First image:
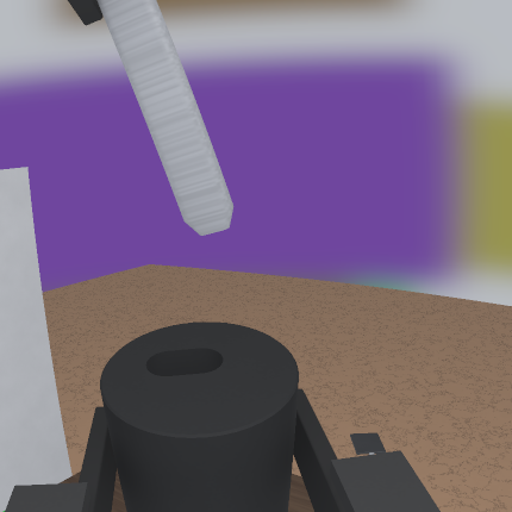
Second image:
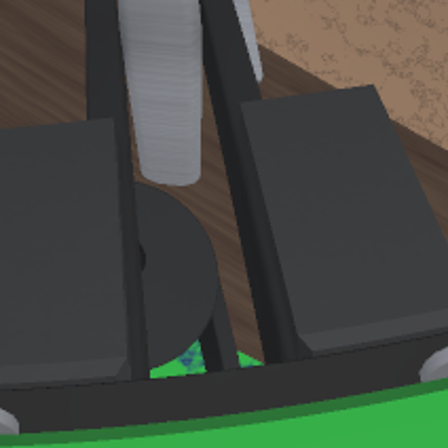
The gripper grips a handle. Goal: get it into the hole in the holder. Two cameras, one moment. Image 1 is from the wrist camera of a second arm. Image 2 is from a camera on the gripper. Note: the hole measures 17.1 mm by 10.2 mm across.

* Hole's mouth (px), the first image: (184, 361)
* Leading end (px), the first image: (214, 230)
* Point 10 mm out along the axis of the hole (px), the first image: (181, 322)
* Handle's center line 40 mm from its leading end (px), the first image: (148, 54)
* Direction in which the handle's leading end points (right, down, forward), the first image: [0.34, 0.84, 0.43]
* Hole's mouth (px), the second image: (106, 259)
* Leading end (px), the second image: (171, 178)
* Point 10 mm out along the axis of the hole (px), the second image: (116, 250)
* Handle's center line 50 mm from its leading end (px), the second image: (162, 60)
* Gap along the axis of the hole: 0.026 m
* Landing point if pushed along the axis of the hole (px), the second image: (140, 211)
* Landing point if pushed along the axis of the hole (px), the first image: (220, 335)
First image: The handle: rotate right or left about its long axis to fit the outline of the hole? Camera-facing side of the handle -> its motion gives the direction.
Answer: Right
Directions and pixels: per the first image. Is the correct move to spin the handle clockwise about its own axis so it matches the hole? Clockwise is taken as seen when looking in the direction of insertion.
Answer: No
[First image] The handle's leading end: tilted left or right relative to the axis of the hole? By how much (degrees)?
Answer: Right, 16°
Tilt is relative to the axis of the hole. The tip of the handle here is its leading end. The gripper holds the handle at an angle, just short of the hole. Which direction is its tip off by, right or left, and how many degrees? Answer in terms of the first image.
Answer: Right, 16 degrees
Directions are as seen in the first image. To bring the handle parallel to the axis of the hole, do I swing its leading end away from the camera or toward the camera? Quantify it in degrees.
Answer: Away, 5°
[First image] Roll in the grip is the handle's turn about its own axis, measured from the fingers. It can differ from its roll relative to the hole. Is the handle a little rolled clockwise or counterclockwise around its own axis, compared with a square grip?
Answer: Clockwise
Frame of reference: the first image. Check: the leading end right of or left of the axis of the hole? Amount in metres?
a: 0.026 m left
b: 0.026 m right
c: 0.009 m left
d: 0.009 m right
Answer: d
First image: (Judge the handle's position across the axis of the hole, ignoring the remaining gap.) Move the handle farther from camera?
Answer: No
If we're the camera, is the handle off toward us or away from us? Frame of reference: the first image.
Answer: away from us
